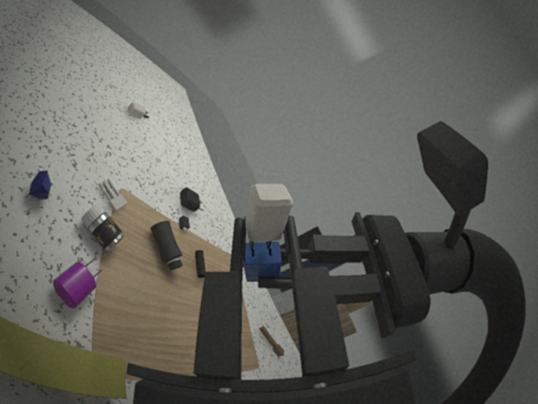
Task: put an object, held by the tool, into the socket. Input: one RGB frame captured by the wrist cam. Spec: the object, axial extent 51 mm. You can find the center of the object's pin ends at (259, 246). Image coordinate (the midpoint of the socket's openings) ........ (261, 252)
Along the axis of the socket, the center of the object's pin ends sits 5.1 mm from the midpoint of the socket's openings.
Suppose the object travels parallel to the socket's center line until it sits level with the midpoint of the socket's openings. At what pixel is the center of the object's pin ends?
(259, 250)
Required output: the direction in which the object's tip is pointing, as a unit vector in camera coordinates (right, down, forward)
[-0.18, 0.76, 0.62]
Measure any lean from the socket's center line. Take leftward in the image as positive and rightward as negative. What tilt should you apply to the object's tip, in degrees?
-11°
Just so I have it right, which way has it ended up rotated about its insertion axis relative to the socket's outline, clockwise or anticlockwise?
Anticlockwise
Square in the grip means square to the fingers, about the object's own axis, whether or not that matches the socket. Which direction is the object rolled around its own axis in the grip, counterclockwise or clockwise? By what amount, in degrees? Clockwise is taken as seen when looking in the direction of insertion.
Counterclockwise, 12 deg
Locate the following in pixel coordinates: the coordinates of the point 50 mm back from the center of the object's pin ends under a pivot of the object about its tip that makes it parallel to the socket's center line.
(255, 194)
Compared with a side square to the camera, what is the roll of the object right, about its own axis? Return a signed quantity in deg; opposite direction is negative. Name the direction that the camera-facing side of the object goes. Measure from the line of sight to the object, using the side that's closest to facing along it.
+23
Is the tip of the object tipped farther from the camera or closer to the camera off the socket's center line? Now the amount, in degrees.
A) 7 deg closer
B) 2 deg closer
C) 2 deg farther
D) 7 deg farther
B
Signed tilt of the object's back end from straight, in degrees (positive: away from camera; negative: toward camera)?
+2°
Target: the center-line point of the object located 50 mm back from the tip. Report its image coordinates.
(272, 192)
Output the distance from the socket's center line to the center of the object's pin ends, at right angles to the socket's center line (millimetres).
2.3 mm
